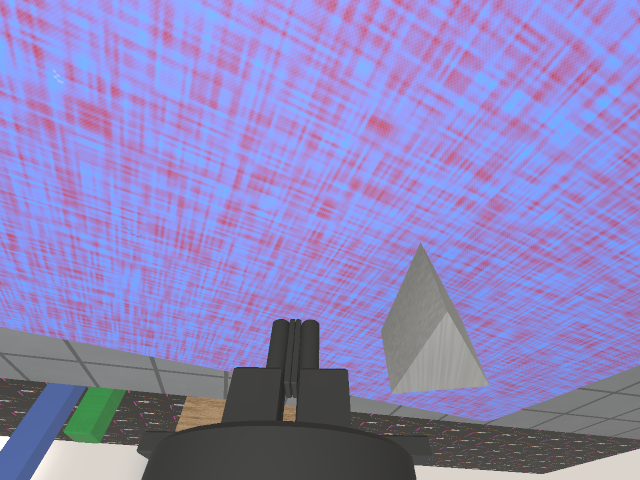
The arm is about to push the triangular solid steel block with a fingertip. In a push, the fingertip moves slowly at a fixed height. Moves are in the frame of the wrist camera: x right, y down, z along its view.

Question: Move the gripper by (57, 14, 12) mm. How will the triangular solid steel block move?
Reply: It slides, and turns counterclockwise by about 30° (seen from above).
